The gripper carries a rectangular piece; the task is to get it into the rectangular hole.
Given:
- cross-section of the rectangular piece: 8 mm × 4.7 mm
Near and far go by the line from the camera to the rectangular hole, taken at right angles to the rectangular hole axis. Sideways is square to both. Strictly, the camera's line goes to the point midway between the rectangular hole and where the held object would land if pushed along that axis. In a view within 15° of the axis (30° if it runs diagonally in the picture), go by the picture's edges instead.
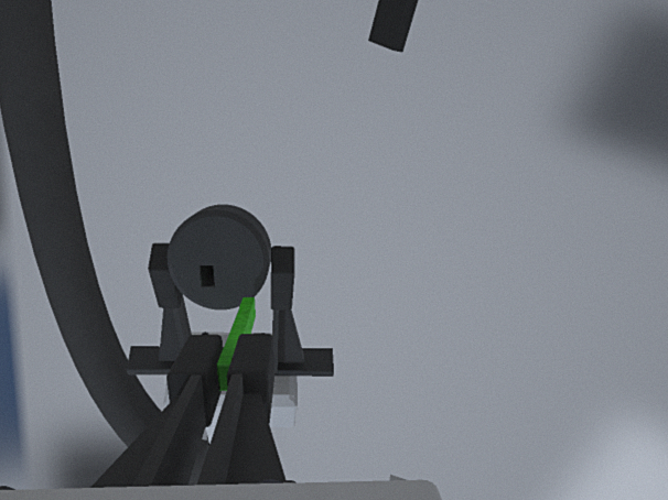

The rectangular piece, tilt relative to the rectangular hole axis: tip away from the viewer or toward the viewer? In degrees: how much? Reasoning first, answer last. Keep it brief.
If it were straight, the rectangular piece would be seen about 17° from end-on
It's seen about 16° from end-on
Its back end leans 17 - 16 = 1° toward the viewer, so its tip points away from the viewer
Answer: 1° away
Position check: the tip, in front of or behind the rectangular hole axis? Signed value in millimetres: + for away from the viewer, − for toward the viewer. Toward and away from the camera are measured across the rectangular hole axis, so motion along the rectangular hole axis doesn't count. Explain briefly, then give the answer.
Tip at (249, 306), rectangular hole at (207, 276)
Gap along the axis ≈ 4.2 mm
Pushed straight in, it lands at (250, 303)
Its miss has a component of 6.2 px away from the viewer
Scale that way ≈ 2.34 px/mm
Offset = 6.2 / 2.34 = 2.6 mm
Answer: 2.6
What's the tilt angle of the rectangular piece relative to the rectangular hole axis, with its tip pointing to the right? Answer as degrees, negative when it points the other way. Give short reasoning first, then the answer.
Tip at (249, 306)
50 mm back along its center line: (235, 349)
If it were straight, that would be at (235, 351)
The difference has a component of 1.1 px to the left
At about 3.15 px/mm, that's 1.1 / 3.15 = 0.3 mm
Its back end leans asin(0.3 / 50) = 0° that way
Answer: 0
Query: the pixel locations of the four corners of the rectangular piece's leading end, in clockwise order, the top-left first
(244, 298), (253, 298), (254, 314), (245, 315)
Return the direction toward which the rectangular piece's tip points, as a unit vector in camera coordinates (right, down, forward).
[-0.01, -0.31, 0.95]
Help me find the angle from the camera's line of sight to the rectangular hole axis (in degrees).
16
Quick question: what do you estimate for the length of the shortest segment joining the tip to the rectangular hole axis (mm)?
20.7
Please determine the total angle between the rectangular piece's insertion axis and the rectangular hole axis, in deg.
1
